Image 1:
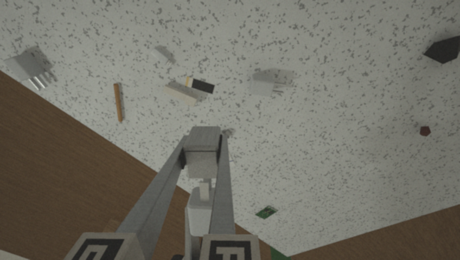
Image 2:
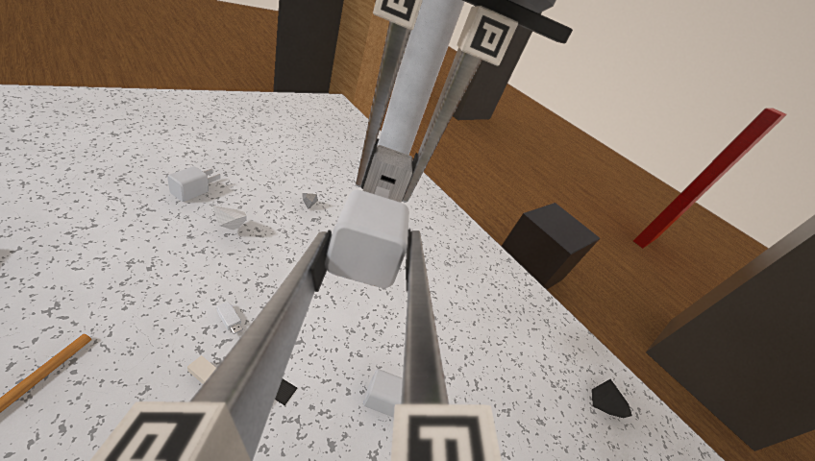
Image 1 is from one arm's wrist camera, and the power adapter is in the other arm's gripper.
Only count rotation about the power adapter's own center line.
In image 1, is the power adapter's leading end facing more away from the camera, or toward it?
Toward

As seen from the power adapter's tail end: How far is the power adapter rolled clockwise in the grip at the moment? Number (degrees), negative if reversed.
+19.8

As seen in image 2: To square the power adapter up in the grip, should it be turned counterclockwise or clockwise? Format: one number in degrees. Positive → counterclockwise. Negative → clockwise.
+19.8

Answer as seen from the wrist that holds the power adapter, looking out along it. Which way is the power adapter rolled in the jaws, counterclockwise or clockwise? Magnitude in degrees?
Clockwise, 19.8°

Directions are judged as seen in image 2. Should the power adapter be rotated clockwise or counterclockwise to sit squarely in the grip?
Counterclockwise
